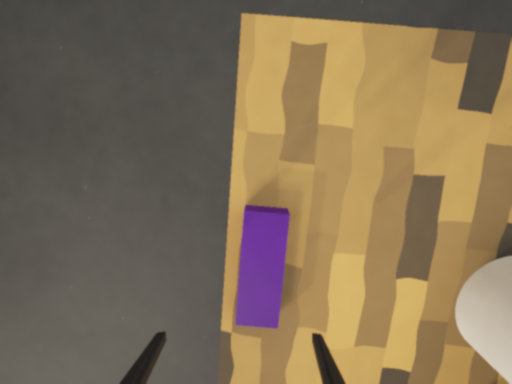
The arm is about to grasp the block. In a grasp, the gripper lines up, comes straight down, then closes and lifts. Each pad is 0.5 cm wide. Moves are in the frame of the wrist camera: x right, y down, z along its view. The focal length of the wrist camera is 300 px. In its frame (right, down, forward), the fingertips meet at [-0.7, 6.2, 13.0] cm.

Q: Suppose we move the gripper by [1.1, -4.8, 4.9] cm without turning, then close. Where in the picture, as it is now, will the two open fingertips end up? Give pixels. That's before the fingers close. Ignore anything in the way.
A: [208, 217] and [314, 217]

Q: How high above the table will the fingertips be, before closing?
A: 0.9 cm

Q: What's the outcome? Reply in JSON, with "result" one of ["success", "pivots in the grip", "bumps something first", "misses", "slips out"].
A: {"result": "success"}
